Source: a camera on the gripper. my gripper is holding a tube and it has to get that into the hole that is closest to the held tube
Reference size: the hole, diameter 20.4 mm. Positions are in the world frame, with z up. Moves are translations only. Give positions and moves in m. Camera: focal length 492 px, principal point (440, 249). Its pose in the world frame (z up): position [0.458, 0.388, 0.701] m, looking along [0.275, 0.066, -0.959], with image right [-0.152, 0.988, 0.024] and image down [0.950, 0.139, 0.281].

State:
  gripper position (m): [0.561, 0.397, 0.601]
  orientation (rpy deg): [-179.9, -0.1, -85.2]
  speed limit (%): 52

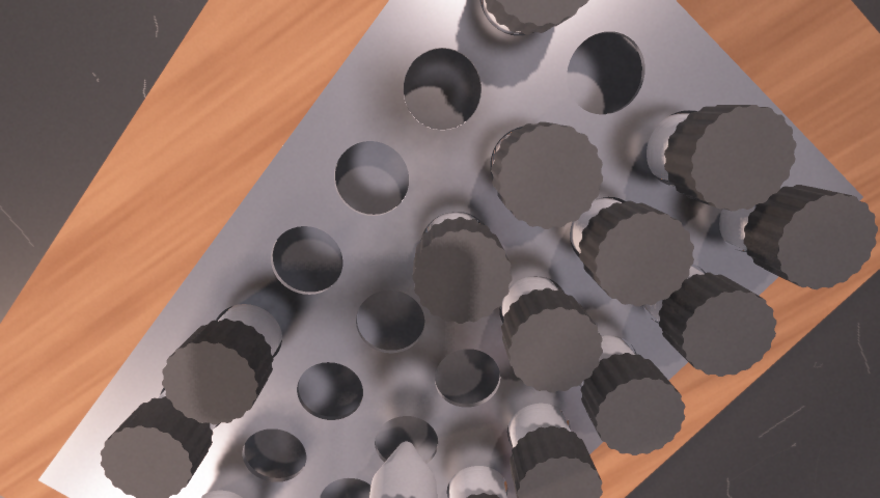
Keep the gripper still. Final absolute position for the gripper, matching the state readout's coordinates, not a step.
[0.561, 0.397, 0.601]
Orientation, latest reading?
[-179.9, -0.1, -85.2]
